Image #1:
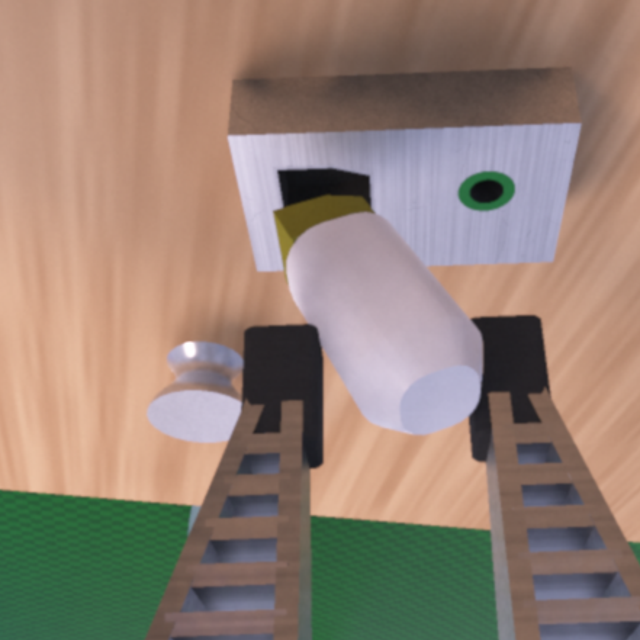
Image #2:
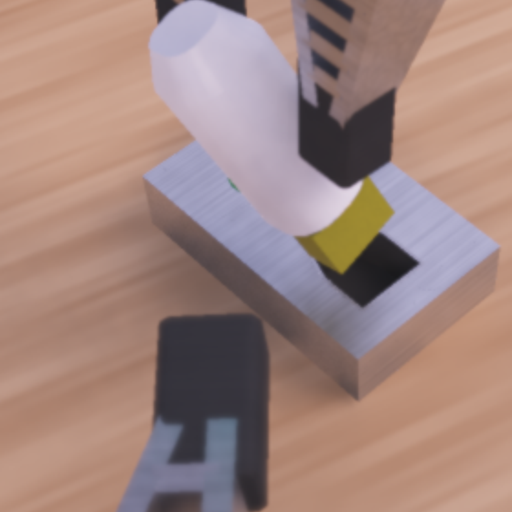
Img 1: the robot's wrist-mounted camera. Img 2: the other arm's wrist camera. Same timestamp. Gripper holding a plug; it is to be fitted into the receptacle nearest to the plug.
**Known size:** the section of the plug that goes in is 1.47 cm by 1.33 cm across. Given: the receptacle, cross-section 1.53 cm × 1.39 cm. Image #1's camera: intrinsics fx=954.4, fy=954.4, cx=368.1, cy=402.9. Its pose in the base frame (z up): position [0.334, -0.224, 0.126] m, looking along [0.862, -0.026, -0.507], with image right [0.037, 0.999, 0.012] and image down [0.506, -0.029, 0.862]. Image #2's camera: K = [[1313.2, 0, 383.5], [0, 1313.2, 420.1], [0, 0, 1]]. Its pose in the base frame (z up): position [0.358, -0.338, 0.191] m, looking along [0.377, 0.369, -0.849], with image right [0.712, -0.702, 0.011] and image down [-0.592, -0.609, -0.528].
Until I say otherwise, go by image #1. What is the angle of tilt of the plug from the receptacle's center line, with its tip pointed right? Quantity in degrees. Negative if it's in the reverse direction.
-20
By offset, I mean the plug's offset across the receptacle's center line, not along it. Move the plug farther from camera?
Yes
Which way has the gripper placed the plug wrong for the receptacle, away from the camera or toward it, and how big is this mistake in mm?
Toward the camera, 4 mm.
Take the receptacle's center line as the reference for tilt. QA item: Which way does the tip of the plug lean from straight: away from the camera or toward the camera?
The tip leans 21° away from the camera.
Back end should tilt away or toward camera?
away
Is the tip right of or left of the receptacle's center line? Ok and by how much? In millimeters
Left, 1 mm
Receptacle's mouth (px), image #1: (326, 197)
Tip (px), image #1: (322, 233)
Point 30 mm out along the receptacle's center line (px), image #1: (324, 342)
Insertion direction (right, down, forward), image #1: [-0.01, -0.86, 0.51]
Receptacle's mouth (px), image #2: (360, 260)
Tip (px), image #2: (342, 230)
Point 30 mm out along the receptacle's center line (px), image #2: (359, 136)
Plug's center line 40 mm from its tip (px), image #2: (204, 55)
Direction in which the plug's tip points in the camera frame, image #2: [0.46, 0.51, 0.72]
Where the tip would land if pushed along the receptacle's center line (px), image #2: (343, 275)
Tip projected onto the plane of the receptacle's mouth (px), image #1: (323, 179)
